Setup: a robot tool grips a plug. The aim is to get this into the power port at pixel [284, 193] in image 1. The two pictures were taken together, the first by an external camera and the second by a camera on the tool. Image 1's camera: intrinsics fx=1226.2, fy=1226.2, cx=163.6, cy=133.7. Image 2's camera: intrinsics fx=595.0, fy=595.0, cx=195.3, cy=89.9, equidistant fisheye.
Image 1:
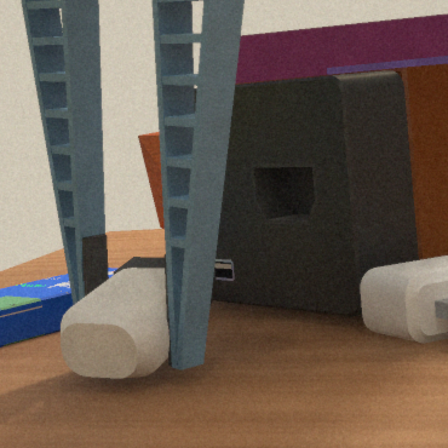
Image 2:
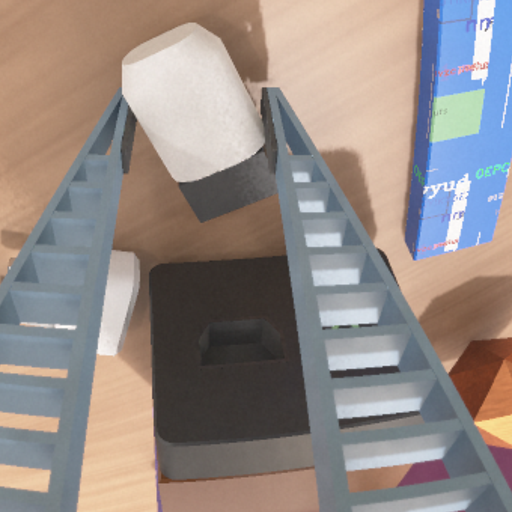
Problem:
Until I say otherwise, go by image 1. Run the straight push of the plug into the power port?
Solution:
Not yet. Tilt the plug's tail end 13° toward the top of the picture and 24° away from the viewer, pivoting on its leading end. Turn it 5° anticlockwise, as seen from its tail end. Shift the plug 17.6 mm toward the top of the picture and 3.5 mm toward the viewer. Then guide it straight in.
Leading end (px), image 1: [176, 283]
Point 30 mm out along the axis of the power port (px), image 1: [200, 208]
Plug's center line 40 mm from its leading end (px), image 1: [106, 344]
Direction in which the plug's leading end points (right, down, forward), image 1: [0.40, -0.23, 0.89]
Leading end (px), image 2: [241, 192]
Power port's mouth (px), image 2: [240, 341]
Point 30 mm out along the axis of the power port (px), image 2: [246, 270]
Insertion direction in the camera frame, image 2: [0.00, 0.86, 0.52]
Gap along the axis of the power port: 39.6 mm
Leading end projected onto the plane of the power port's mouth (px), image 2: [234, 292]
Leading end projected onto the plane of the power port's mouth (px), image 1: [288, 259]
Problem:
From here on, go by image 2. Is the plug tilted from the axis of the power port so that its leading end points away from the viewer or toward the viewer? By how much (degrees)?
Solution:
Toward, 5°
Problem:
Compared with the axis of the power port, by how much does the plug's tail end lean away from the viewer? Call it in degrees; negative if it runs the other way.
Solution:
5
